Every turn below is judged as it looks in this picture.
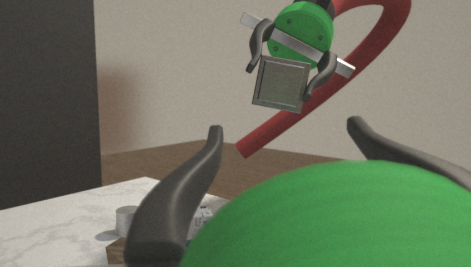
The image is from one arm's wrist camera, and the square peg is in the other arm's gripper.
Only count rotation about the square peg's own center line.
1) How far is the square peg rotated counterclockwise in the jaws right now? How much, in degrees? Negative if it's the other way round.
17
